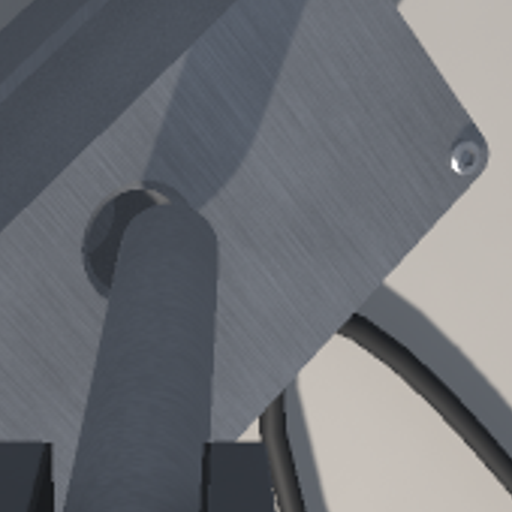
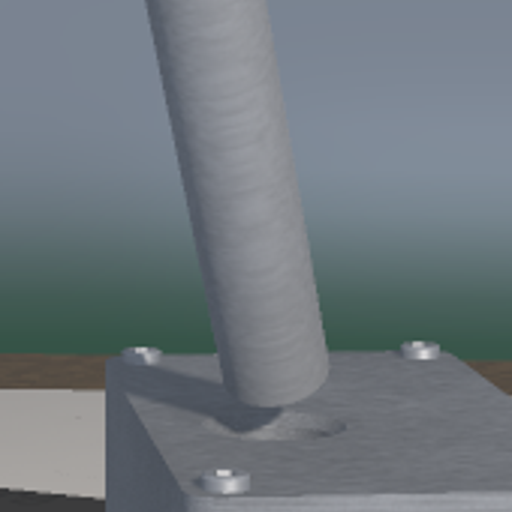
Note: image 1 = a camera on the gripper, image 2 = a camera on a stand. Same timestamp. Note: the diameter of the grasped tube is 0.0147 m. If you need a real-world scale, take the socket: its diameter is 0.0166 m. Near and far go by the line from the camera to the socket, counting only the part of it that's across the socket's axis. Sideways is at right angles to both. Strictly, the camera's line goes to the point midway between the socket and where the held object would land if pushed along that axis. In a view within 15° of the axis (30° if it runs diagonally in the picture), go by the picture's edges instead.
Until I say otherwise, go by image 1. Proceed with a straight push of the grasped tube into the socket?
No. Tilt the grasped tube's rear end 19 deg up in the image and 24 deg away from the camera, pivoting on its tip. Shift the grasped tube 0.9 mm down in the image and 0.8 mm toward the camera. Then guide it straight in.
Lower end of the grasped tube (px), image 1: (169, 250)
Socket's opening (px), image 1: (141, 244)
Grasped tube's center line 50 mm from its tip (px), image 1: (151, 390)
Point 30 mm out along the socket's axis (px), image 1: (238, 287)
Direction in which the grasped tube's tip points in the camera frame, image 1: [0.00, -0.27, 0.96]
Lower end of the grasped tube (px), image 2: (275, 371)
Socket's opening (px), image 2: (274, 425)
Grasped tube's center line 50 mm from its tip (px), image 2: (219, 73)
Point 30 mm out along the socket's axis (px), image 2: (276, 210)
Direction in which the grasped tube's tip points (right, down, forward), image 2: [0.21, 0.78, 0.59]
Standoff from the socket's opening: 7.3 mm
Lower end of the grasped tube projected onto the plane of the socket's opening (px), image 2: (275, 423)
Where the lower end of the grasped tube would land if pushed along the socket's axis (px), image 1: (147, 240)
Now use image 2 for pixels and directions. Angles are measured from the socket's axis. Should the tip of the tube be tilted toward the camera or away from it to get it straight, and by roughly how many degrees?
Toward the camera, 30°
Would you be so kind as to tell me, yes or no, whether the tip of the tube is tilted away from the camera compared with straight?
Yes
